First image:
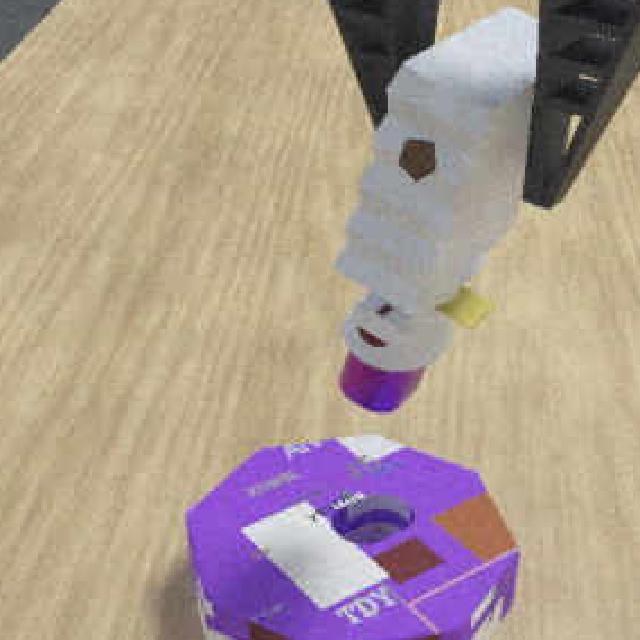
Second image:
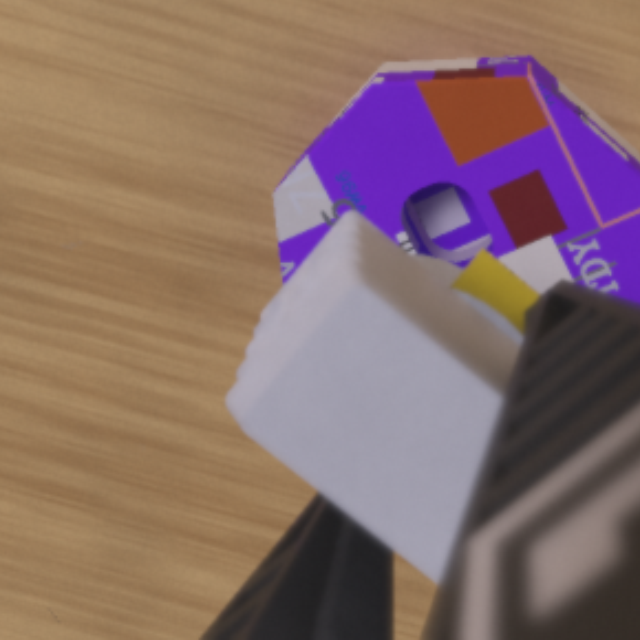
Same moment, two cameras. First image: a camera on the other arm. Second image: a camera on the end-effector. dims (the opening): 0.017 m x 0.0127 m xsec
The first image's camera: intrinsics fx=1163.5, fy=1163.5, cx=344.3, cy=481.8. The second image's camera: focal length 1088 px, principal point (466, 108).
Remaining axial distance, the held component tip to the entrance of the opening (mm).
31.5 mm
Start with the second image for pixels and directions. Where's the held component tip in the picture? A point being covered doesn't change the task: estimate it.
(430, 316)
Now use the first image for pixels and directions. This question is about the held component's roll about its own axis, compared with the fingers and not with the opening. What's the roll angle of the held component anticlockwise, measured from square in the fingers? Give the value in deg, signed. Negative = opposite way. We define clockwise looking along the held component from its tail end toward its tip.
7
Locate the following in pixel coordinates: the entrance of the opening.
(372, 518)
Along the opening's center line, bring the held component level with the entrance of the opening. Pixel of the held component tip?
(372, 518)
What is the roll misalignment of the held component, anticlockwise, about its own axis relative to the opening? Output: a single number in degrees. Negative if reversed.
24
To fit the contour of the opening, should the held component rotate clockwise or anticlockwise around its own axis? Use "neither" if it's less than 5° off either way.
Clockwise
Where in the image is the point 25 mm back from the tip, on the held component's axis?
(419, 272)
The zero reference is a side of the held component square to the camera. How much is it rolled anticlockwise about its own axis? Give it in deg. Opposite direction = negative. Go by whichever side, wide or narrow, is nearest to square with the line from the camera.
-17
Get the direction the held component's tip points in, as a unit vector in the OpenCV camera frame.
[-0.26, 0.69, 0.67]
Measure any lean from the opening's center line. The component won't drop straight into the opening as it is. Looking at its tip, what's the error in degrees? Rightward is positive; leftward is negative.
-14°
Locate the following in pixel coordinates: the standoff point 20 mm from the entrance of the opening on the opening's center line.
(375, 436)
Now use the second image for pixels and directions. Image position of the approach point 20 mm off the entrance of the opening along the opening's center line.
(437, 281)
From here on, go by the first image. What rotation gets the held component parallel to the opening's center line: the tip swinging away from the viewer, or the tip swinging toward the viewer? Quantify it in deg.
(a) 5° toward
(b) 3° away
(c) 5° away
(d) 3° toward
a
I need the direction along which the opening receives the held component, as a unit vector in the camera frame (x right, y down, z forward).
[-0.02, 0.79, 0.61]
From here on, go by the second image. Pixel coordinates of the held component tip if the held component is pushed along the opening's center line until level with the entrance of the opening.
(447, 231)
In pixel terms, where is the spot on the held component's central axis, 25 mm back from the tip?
(444, 365)
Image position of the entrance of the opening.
(446, 231)
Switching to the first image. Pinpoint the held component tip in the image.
(378, 384)
